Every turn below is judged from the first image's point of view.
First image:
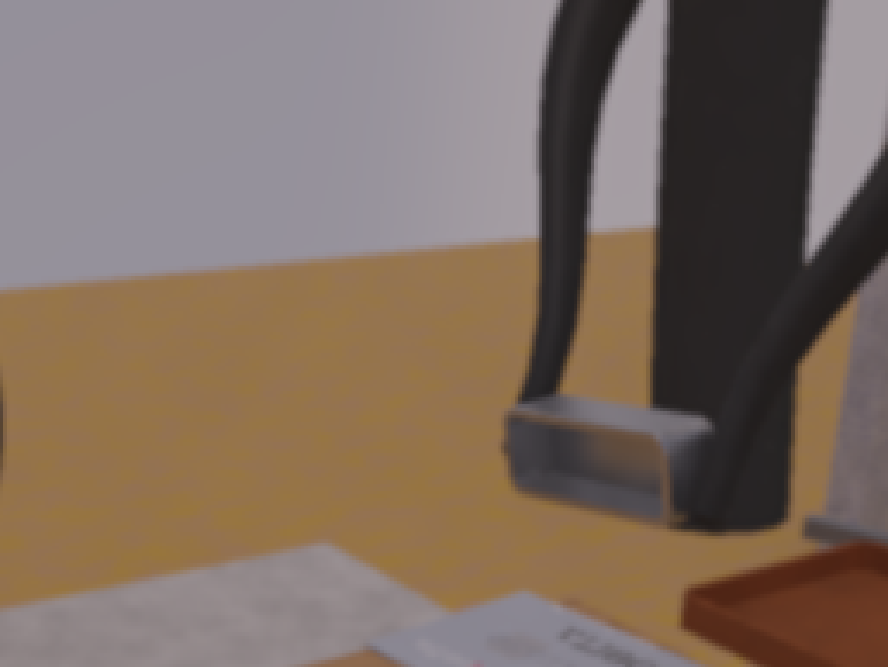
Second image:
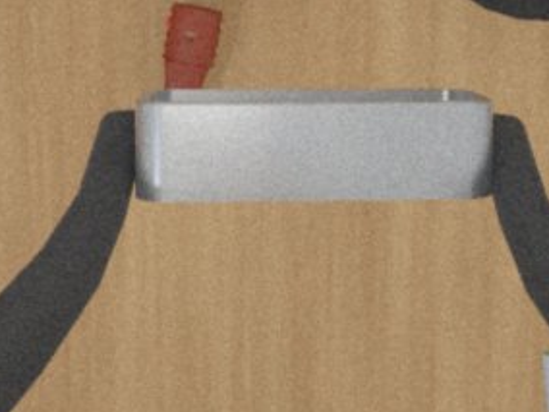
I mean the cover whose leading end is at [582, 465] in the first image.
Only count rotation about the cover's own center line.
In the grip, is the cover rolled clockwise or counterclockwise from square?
Counterclockwise
